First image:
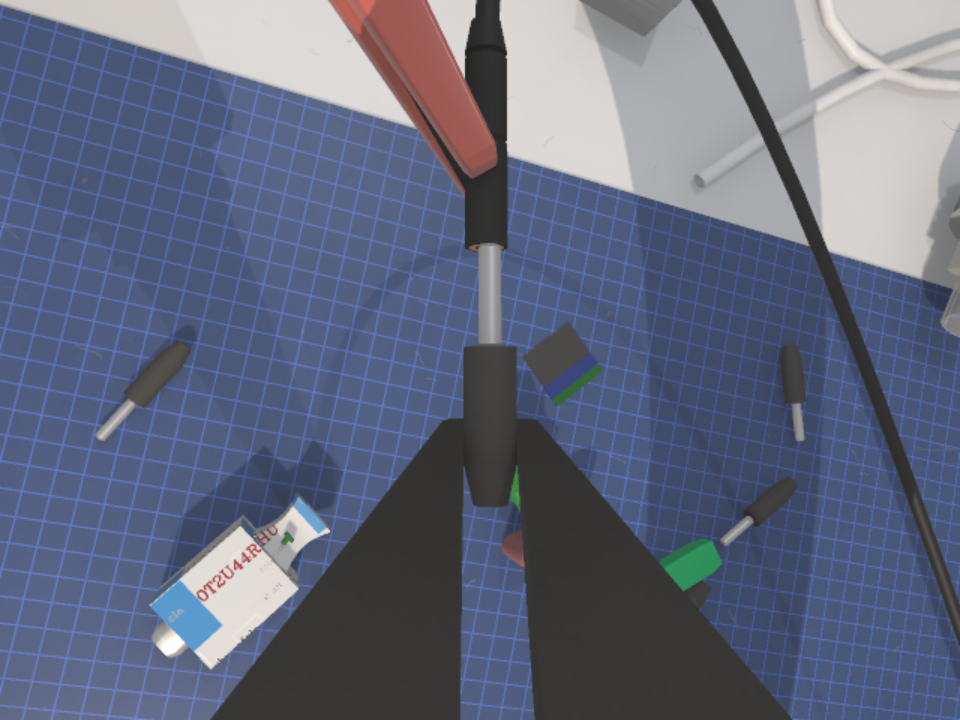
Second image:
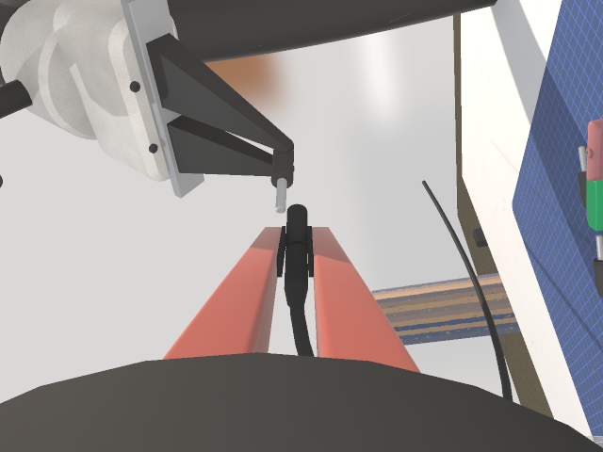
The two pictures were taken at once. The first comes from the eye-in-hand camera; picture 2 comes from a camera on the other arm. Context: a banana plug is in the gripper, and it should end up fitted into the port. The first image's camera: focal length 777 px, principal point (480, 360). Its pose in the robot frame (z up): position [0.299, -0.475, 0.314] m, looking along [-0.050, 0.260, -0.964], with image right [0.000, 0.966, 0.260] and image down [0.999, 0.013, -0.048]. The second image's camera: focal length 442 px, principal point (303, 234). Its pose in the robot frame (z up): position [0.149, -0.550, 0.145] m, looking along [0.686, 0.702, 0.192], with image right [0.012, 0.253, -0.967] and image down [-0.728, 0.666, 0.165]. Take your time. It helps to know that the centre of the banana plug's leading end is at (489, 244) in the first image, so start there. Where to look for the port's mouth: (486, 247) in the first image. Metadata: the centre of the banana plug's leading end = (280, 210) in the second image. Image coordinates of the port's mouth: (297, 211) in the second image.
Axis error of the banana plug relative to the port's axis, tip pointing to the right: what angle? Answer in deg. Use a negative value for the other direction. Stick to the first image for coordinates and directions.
0
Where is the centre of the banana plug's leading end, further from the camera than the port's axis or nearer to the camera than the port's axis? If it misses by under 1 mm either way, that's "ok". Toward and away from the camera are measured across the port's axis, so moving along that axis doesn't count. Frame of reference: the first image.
Nearer
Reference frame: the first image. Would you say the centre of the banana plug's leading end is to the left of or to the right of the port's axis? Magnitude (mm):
Right, 0.6 mm
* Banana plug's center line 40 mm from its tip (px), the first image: (490, 475)
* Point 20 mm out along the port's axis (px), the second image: (297, 178)
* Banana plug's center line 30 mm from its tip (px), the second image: (283, 163)
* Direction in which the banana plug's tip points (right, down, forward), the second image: [0.00, 0.73, -0.69]
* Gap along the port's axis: 0.8 mm
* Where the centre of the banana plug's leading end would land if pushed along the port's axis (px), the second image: (280, 212)
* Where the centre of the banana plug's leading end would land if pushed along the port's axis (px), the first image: (489, 239)
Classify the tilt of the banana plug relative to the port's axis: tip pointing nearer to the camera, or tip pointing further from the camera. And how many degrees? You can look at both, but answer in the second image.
0°
